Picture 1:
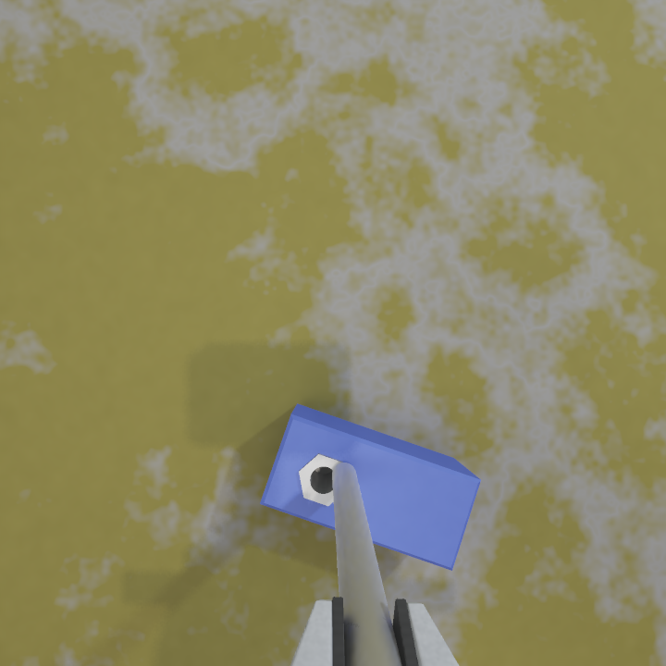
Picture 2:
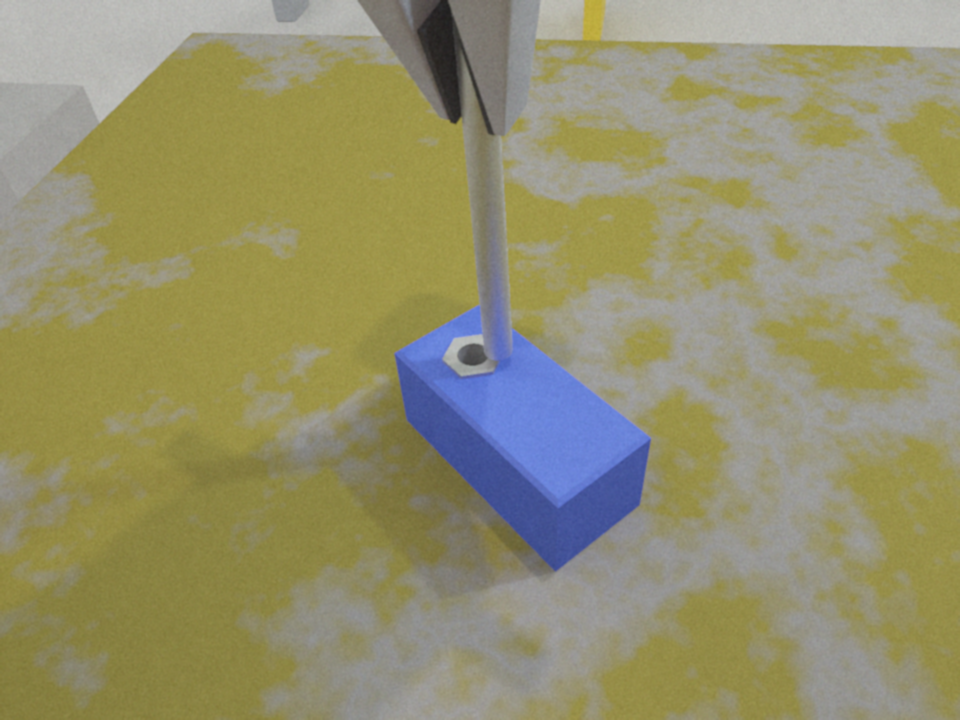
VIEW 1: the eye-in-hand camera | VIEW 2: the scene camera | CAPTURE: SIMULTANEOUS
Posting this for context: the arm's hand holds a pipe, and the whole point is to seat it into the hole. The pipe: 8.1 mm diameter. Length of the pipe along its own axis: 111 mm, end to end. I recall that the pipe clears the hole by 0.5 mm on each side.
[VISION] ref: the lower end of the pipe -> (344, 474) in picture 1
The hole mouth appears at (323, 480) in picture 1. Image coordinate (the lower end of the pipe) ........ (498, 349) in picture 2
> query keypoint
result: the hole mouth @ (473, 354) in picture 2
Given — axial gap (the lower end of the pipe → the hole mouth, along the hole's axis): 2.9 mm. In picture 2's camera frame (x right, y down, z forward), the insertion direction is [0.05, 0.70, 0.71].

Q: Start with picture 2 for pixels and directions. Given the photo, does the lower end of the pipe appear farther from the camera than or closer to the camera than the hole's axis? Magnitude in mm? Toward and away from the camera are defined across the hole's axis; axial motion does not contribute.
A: Closer, 1.7 mm

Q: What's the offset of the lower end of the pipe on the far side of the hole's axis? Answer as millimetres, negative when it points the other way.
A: -1.7

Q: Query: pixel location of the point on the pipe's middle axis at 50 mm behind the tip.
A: (487, 203)

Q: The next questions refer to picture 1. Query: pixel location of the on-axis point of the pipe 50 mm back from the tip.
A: (355, 552)

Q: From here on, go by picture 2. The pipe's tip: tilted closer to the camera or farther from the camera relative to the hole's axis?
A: Farther

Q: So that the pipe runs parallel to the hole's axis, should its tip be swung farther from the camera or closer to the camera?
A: Closer

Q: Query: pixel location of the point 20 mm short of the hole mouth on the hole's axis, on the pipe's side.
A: (468, 301)

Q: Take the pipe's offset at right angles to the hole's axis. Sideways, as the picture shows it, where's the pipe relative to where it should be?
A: Too far right

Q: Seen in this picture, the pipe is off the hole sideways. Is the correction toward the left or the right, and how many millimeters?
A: Toward the left, 7.2 mm

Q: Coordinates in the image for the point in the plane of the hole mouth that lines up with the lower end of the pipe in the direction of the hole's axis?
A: (498, 357)

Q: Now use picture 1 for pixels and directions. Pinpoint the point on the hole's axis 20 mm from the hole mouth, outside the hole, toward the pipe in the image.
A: (323, 501)

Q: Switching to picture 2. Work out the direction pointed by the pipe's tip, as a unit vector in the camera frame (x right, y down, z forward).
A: [0.07, 0.67, 0.74]

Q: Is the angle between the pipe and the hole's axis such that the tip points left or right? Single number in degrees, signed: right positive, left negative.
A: 1.0

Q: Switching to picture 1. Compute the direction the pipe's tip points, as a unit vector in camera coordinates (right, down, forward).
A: [-0.02, 0.01, 1.00]

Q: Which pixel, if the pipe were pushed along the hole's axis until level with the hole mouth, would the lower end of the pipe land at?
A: (343, 472)

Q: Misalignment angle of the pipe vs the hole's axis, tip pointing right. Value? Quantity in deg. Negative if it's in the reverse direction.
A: -0.2

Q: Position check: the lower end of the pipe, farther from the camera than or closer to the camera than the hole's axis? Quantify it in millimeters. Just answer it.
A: Closer, 2.3 mm

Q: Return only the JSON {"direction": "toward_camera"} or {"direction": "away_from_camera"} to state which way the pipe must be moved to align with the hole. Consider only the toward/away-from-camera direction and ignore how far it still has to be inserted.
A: {"direction": "away_from_camera"}
